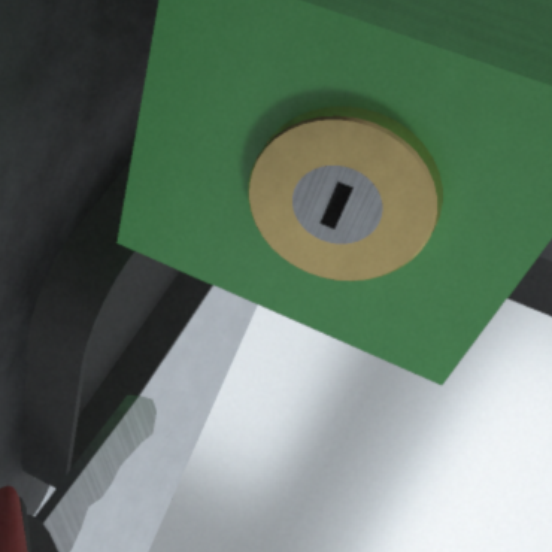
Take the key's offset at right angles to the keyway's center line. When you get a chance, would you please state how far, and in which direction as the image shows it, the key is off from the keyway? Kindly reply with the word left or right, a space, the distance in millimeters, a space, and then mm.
left 8.1 mm

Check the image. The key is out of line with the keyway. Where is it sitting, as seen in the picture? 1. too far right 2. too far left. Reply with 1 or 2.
2

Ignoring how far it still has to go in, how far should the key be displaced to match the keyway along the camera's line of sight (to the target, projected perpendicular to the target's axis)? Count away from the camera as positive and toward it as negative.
-22.6 mm

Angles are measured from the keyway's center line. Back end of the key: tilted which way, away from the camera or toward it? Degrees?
Toward the camera, 7°

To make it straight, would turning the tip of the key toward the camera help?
Yes

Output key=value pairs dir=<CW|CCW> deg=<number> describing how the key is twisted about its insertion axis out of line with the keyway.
dir=CCW deg=32
